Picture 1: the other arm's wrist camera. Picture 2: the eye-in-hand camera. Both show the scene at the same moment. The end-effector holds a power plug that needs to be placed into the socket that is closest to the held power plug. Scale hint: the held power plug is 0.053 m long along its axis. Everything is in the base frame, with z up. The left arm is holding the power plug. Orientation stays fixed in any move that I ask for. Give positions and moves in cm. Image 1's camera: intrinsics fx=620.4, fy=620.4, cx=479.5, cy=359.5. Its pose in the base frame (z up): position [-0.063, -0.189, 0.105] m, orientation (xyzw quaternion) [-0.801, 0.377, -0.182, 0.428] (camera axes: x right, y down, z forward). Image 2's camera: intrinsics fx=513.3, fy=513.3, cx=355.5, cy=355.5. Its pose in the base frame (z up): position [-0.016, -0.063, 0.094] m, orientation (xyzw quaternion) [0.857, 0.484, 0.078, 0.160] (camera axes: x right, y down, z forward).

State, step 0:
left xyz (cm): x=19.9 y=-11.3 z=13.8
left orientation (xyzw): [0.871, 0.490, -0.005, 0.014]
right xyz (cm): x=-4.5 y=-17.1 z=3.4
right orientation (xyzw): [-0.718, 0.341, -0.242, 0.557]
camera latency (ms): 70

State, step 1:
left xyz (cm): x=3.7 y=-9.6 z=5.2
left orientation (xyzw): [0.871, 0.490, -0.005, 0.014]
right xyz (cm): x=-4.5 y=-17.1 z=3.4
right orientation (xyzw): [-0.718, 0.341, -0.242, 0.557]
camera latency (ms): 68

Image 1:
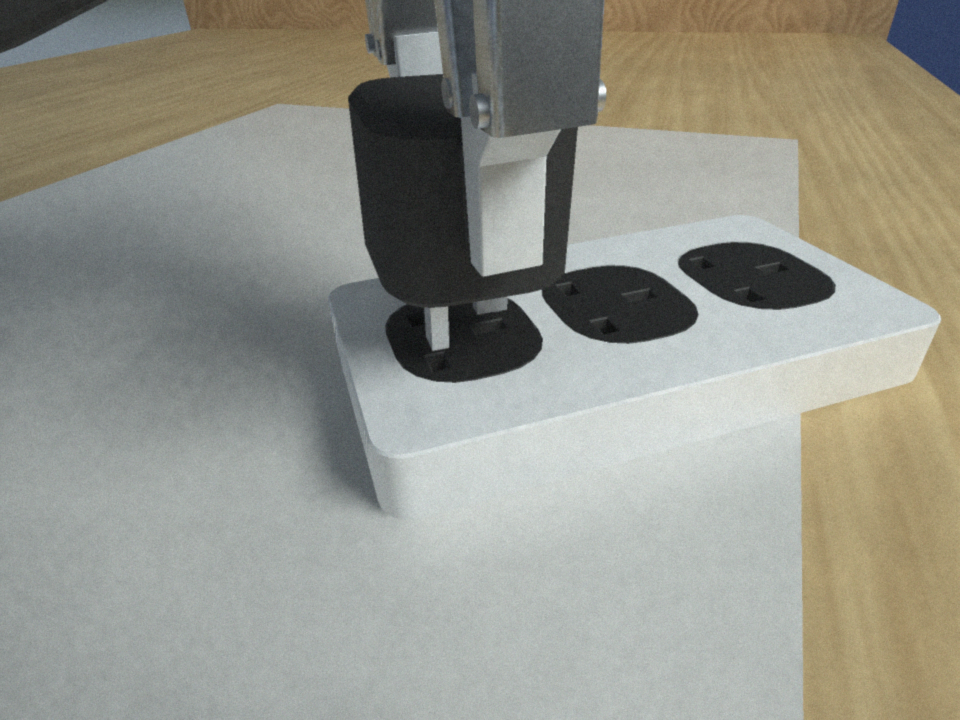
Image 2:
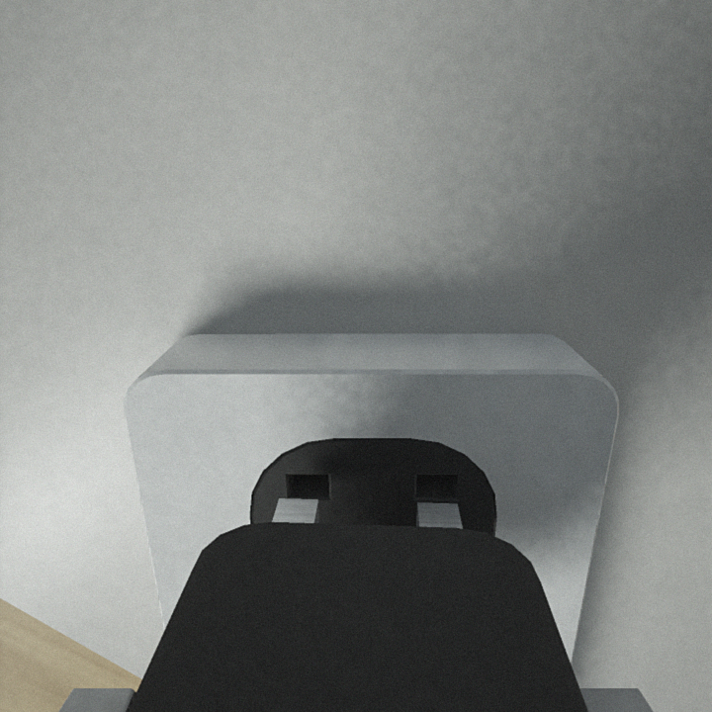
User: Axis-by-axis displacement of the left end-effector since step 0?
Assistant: x=-16.2 y=1.7 z=-8.6
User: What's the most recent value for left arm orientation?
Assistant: [0.871, 0.490, -0.005, 0.014]
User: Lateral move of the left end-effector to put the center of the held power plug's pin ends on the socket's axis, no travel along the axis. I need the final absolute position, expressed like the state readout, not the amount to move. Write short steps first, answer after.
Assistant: Now at x=3.7 y=-9.6 z=5.2
Move by x=0.0 y=0.1 z=0.0
x: 3.7 + 0.0 = 3.7
y: -9.6 + 0.1 = -9.5
z: 5.2 + 0.0 = 5.2
Final answer: x=3.7 y=-9.5 z=5.2
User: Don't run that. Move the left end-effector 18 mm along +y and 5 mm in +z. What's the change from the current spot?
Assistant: x=0.0 y=1.8 z=0.5
